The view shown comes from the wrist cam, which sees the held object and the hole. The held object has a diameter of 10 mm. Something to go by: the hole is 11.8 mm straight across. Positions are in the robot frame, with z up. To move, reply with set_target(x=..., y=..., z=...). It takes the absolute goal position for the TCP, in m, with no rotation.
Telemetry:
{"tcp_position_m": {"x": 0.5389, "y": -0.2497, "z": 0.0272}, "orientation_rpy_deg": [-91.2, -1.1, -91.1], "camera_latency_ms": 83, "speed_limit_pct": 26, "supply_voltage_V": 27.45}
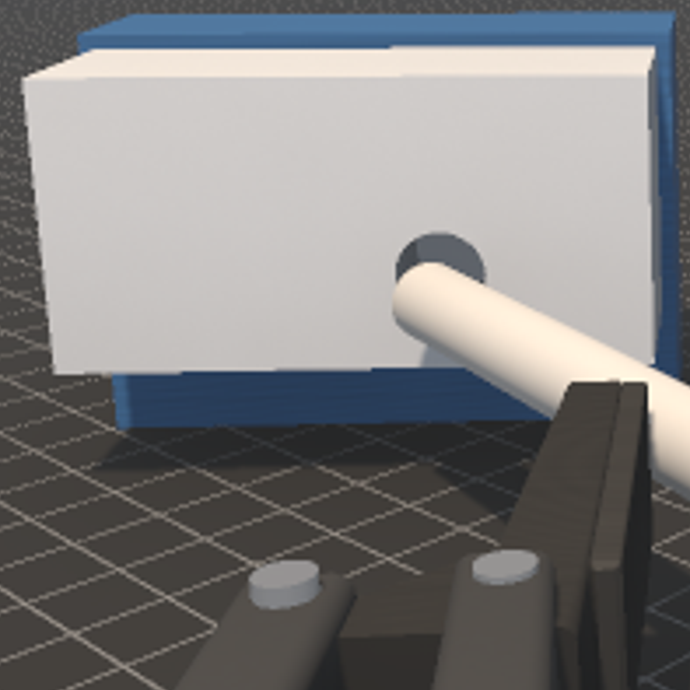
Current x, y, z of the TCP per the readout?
{"x": 0.5389, "y": -0.2497, "z": 0.0272}
